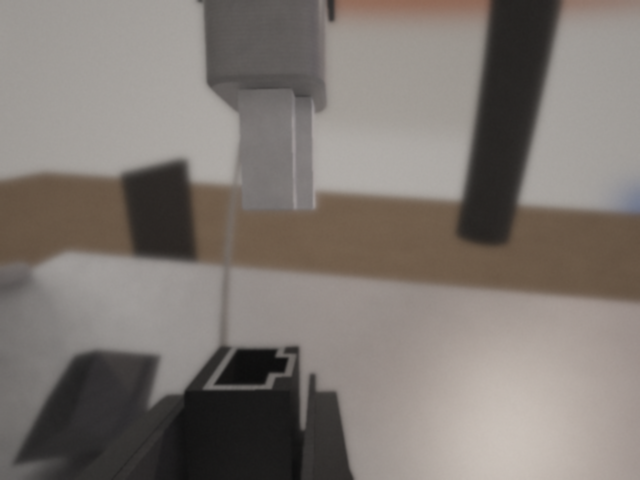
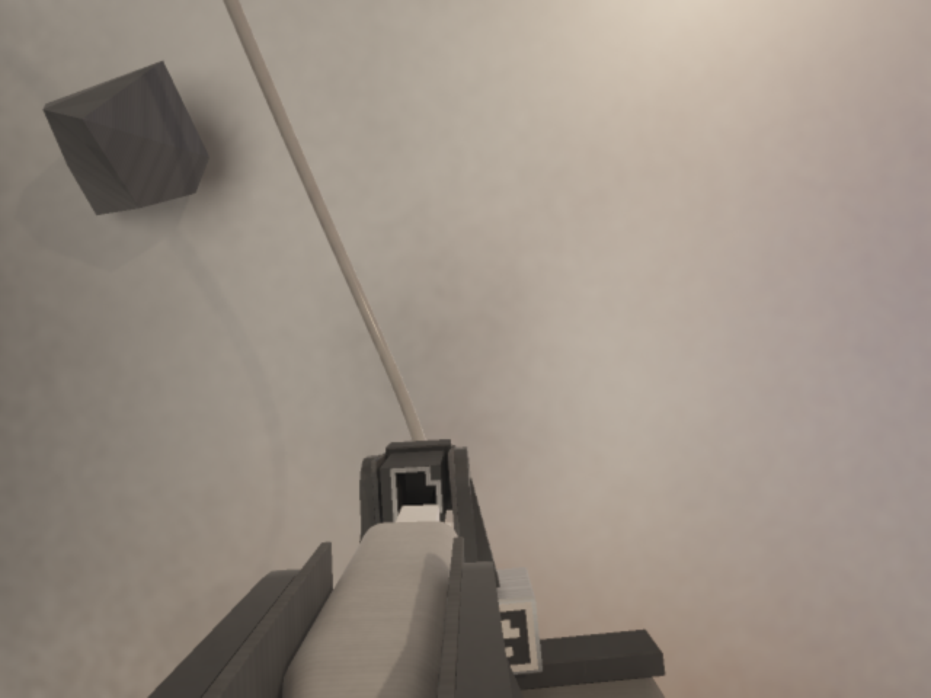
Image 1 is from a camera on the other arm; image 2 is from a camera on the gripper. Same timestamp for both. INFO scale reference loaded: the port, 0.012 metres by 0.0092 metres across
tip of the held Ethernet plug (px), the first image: [276, 210]
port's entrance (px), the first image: [249, 365]
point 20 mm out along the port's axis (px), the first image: [245, 232]
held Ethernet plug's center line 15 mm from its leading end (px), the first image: [273, 101]
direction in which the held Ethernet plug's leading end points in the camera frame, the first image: [0.01, 1.00, 0.10]
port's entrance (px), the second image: [412, 497]
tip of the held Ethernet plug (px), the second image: [422, 536]
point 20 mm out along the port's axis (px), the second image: [399, 529]
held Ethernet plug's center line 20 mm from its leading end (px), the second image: [407, 589]
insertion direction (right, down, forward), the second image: [0.00, -0.01, 1.00]
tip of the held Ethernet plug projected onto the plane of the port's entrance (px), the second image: [432, 498]
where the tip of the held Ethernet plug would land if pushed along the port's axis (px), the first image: [280, 366]

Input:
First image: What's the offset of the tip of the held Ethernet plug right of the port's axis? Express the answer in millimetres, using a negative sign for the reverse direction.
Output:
4.5

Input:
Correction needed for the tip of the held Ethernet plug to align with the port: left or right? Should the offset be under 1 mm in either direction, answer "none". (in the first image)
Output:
left

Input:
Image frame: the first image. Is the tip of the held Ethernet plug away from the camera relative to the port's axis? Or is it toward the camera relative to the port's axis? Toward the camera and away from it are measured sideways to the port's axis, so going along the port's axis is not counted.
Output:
toward

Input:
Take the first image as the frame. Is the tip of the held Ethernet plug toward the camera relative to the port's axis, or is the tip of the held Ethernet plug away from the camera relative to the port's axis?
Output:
toward
